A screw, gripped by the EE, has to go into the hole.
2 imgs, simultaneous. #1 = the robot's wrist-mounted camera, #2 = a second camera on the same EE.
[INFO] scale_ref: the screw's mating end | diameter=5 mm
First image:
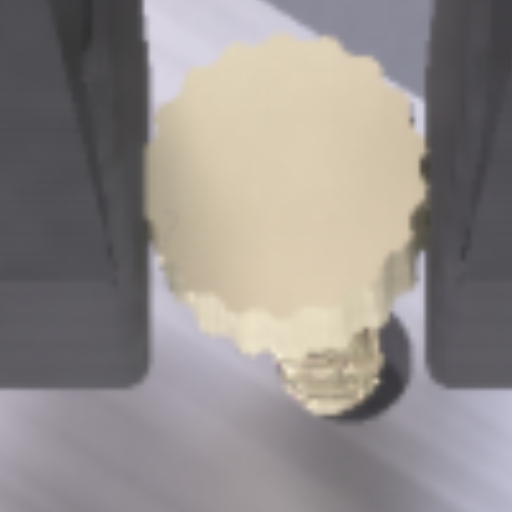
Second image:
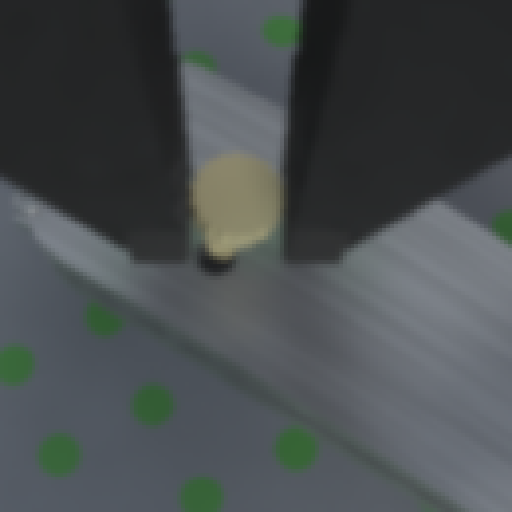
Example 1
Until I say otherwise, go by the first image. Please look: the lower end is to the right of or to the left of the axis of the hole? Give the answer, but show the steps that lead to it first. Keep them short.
Lower end at x=330, y=364, hole at x=349, y=358
Gap along the axis ≈ 2.7 mm
Pushed straight in, it lands at x=329, y=382
Its miss has a component of 18.5 px left
Scale that way ≈ 20.42 px/mm
Offset = 18.5 / 20.42 = 0.9 mm
Answer: left

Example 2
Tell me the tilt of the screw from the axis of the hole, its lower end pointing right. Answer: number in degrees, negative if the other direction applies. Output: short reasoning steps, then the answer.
Lower end at x=330, y=364
20 mm back along its center line: x=284, y=185
If it were straight, that would be at x=337, y=201
The difference has a component of 53.4 px left
At about 24.15 px/mm, that's 53.4 / 24.15 = 2.2 mm
Its upper end leans asin(2.2 / 20) = 6° that way, so its lower end points right
Answer: 6
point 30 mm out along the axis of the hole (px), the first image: x=365, y=97
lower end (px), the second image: x=222, y=242
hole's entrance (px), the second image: x=216, y=255
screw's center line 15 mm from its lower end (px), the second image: x=233, y=209
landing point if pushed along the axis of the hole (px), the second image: x=222, y=248
